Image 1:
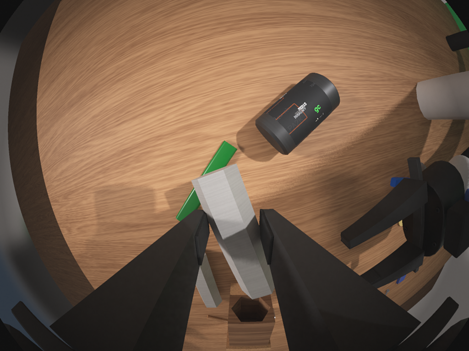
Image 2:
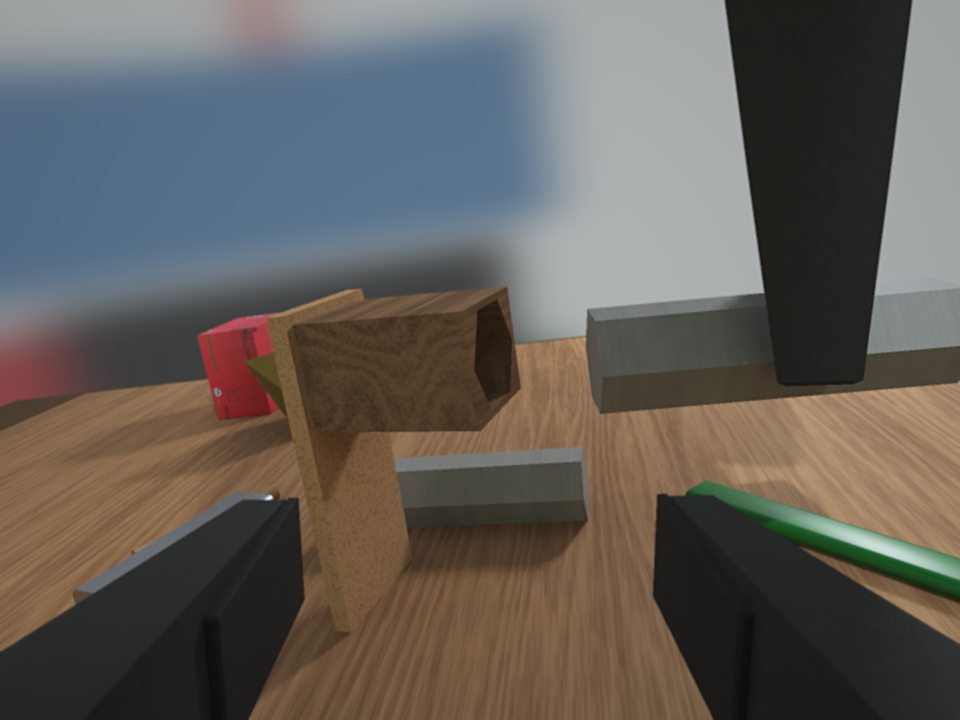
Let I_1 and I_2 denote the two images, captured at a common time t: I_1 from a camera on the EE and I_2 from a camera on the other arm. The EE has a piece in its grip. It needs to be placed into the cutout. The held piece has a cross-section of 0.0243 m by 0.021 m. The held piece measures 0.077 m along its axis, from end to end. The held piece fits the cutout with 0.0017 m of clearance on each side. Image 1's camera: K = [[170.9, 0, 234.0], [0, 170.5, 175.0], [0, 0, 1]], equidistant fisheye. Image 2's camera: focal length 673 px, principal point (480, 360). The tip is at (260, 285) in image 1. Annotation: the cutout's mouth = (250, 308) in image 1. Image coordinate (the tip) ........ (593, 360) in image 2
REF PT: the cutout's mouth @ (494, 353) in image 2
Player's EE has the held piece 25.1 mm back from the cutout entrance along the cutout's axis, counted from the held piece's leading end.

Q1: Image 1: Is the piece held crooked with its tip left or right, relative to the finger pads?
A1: right
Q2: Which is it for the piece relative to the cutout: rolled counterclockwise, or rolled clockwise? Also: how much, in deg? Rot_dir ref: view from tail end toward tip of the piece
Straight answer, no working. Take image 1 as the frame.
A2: counterclockwise, 2 degrees
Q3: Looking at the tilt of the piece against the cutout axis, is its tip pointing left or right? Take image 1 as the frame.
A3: right
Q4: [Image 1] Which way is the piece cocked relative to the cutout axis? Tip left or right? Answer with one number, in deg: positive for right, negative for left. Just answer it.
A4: 20
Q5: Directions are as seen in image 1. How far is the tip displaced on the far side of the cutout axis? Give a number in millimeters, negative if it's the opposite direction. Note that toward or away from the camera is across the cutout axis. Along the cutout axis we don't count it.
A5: 2
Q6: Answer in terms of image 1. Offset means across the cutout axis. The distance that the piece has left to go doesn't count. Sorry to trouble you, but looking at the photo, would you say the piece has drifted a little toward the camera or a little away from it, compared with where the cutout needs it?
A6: away
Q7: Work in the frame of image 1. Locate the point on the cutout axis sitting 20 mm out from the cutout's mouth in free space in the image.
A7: (252, 292)
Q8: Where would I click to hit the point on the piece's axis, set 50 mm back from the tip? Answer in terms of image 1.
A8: (232, 220)
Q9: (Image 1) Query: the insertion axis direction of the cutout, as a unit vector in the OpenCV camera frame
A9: [0.01, 0.98, 0.18]
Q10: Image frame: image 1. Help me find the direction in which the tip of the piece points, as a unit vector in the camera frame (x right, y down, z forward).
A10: [0.35, 0.93, 0.11]
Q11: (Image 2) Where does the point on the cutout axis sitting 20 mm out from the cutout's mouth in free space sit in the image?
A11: (575, 349)
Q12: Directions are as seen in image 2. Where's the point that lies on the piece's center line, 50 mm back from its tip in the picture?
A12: (819, 340)
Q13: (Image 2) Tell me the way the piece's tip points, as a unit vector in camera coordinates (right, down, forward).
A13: [-1.00, 0.09, 0.03]
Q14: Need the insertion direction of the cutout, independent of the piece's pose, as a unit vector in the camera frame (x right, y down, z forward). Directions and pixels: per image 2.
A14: [-0.93, 0.05, 0.37]
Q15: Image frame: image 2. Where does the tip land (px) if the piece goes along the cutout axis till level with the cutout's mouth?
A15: (489, 365)
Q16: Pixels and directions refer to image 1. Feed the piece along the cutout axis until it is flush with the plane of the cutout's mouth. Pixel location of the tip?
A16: (257, 306)
